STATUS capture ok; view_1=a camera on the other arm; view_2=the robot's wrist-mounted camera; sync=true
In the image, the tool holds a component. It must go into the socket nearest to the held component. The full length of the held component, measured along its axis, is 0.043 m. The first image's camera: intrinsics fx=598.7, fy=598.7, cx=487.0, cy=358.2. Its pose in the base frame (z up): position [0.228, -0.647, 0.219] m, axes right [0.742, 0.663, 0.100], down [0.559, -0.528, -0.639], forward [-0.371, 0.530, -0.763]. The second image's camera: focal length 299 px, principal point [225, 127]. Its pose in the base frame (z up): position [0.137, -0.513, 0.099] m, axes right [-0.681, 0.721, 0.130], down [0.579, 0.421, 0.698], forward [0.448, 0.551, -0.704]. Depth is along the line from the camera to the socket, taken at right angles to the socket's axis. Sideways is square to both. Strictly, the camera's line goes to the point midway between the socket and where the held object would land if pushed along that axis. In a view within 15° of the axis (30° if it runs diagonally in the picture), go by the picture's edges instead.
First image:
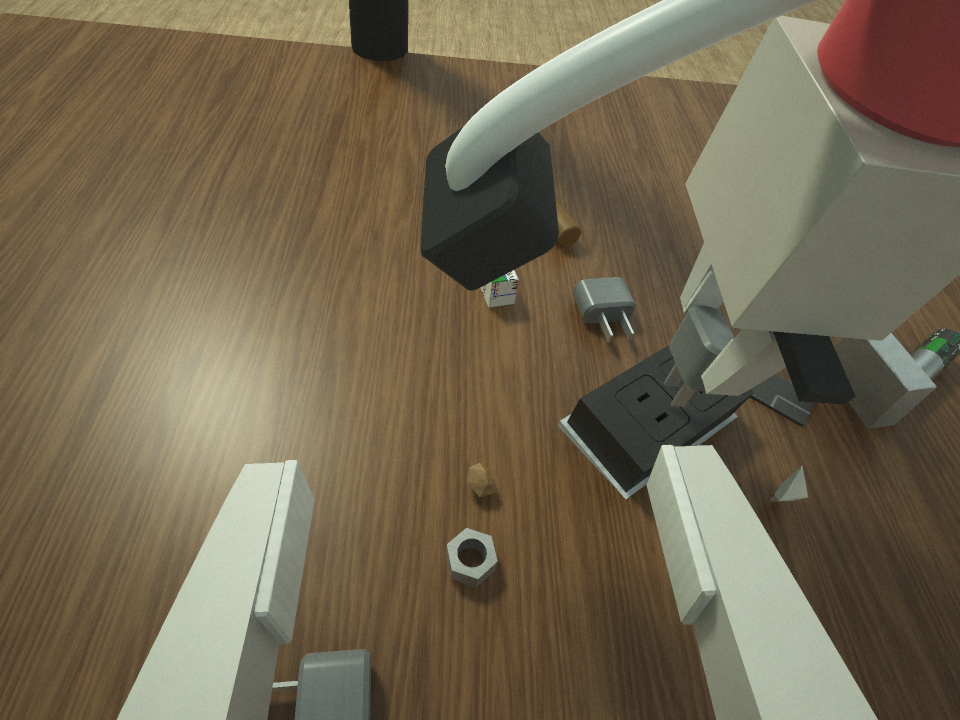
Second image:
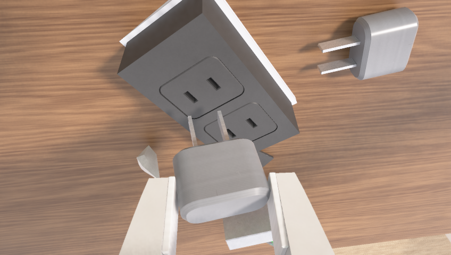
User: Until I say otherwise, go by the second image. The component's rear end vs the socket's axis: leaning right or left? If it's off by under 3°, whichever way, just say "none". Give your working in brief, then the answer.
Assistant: Tip at [204, 117]
30 mm back along its center line: [219, 177]
If it were straight, that would be at [204, 177]
The difference has a component of 15.4 px right
At about 2.73 px/mm, that's 15.4 / 2.73 = 5.6 mm
Its rear end leans asin(5.6 / 30) = 11° that way, so its tip points left
Answer: Right

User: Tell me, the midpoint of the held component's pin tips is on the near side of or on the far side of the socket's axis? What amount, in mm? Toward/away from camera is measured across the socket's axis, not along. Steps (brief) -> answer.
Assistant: The second image: tip at [204, 117], socket at [202, 90]
The first image: tip at [673, 395], socket at [652, 407]
Let g be the gap along the axis, d the offset away from the second image's camera, and s the offset to the right in the second image
s ≈ 1.2 mm
In the second image it looks 11.4 mm out along the axis: 0.66 g + 0.75 d - 0.01 s = 11.4
In the first image it looks 4.2 mm across the axis (right is positive): 0.8 d - 0.6 s = 4.2
Solving: g = 10.3 mm, d = 6.1 mm
Answer: 6.1 mm to the far side

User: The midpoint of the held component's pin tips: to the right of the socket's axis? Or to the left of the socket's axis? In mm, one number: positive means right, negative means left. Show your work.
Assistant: Tip at [204, 117], socket at [202, 90]
Gap along the axis ≈ 10.3 mm
Pushed straight in, it lands at [204, 101]
Its miss has a component of 2.6 px right
Scale that way ≈ 2.25 px/mm
Offset = 2.6 / 2.25 = 1.2 mm
Answer: 1.2

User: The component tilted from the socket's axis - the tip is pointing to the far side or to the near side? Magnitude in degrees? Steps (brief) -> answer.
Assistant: Tip at [204, 117]
30 mm back along its center line: [219, 177]
If it were straight, that would be at [204, 177]
The difference has a component of 2.0 px to the far side
At about 1.48 px/mm, that's 2.0 / 1.48 = 1.4 mm
Its rear end leans asin(1.4 / 30) = 3° that way, so its tip points to the near side
Answer: 3° to the near side

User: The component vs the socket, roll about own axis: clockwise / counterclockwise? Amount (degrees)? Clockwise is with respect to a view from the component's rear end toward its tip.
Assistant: 35° clockwise

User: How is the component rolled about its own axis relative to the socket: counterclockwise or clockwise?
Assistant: Clockwise

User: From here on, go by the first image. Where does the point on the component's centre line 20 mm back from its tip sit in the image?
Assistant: [692, 365]

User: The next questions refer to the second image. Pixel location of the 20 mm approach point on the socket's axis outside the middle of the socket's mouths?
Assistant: [201, 124]

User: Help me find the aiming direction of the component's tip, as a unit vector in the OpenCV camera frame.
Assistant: [-0.23, -0.76, 0.61]

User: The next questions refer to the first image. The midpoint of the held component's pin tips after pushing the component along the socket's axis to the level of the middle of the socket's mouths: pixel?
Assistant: [664, 406]

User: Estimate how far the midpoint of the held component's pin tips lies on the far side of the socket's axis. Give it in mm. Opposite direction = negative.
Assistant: 4.6
